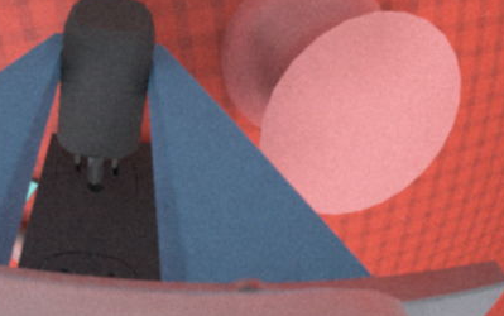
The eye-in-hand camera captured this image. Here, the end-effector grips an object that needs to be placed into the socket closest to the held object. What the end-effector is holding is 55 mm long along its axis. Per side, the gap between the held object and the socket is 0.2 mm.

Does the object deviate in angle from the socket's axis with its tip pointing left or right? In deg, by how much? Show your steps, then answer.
Tip at (95, 169)
50 mm back along its center line: (110, 29)
If it were straight, that would be at (110, 29)
The difference has a component of 0.0 px right
At about 3.46 px/mm, that's 0.0 / 3.46 = 0.0 mm
Its tail end leans asin(0.0 / 50) = 0° that way
Answer: 0°
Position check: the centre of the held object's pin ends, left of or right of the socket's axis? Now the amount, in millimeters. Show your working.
Tip at (95, 169), socket at (96, 176)
Gap along the axis ≈ 1.8 mm
Pushed straight in, it lands at (94, 174)
Its miss has a component of 2.0 px left
Scale that way ≈ 2.95 px/mm
Offset = 2.0 / 2.95 = 0.7 mm
Answer: left, 0.7 mm
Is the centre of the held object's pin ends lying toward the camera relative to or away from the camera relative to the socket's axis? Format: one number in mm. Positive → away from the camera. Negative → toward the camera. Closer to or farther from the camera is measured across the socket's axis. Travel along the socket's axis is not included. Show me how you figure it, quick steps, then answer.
Tip at (95, 169), socket at (96, 176)
Gap along the axis ≈ 1.8 mm
Pushed straight in, it lands at (94, 174)
Its miss has a component of 1.7 px away from the camera
Scale that way ≈ 1.77 px/mm
Offset = 1.7 / 1.77 = 1.0 mm
Answer: +1.0
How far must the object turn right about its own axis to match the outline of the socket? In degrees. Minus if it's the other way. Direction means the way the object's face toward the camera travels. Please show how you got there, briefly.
Across its tip, its midline runs from (74, 167) to (116, 172)
Matched to the socket, that would run from (74, 167) to (116, 172)
So it's rolled about 0°
Answer: 0
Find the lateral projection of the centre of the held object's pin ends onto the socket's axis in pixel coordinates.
(96, 171)
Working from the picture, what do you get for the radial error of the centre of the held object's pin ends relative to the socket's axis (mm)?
1.2 mm
